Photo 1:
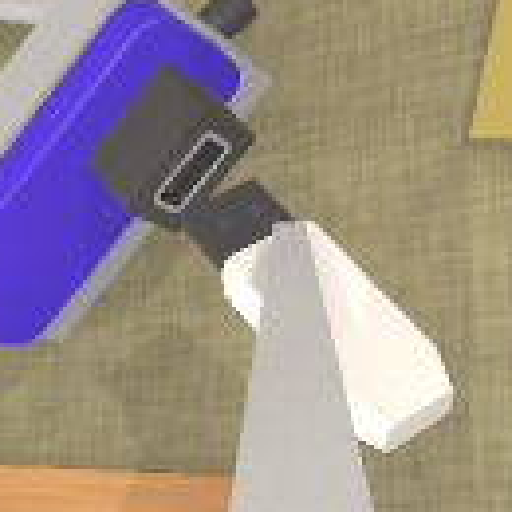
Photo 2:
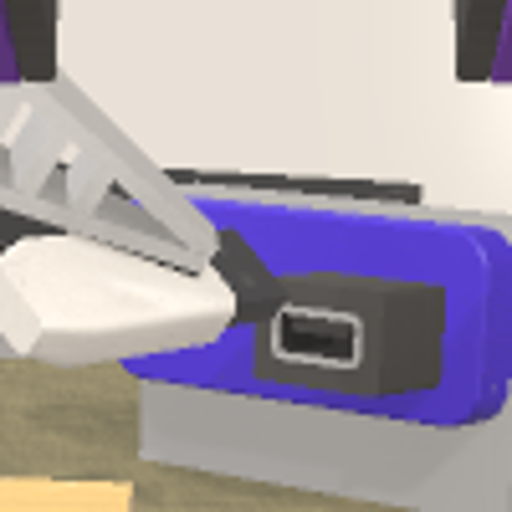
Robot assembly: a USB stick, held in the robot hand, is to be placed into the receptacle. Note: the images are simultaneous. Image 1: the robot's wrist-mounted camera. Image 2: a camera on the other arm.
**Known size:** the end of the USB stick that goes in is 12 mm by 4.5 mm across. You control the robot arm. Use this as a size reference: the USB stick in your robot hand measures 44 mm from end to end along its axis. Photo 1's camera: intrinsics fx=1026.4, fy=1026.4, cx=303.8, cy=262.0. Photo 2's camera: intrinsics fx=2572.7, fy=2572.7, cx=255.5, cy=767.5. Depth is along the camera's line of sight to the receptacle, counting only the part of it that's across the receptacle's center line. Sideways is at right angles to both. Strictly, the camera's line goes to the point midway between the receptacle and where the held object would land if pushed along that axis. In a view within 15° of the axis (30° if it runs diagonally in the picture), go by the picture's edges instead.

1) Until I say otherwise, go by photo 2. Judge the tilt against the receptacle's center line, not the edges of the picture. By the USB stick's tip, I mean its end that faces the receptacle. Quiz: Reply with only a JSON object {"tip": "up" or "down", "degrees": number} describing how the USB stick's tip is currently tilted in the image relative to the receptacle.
{"tip": "up", "degrees": 1.7}
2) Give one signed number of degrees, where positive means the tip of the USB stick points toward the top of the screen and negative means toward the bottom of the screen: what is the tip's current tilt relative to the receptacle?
1.7
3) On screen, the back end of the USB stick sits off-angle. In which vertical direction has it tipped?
Down
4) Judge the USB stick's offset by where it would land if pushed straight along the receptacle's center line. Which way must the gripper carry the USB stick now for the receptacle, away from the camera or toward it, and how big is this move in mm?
Away from the camera, 3.9 mm.
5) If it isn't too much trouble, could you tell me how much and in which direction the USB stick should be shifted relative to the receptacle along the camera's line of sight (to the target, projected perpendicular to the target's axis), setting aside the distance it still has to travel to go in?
3.9 mm away from the camera
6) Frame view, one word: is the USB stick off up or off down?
up
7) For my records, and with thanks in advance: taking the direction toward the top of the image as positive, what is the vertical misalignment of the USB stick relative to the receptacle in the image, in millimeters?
+8.8 mm
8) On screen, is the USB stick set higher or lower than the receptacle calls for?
higher
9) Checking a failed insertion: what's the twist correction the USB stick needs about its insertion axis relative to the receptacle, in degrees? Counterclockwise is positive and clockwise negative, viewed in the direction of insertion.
39.6°
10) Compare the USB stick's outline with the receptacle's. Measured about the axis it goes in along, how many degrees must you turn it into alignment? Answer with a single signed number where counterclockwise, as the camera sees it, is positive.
+39.6 degrees
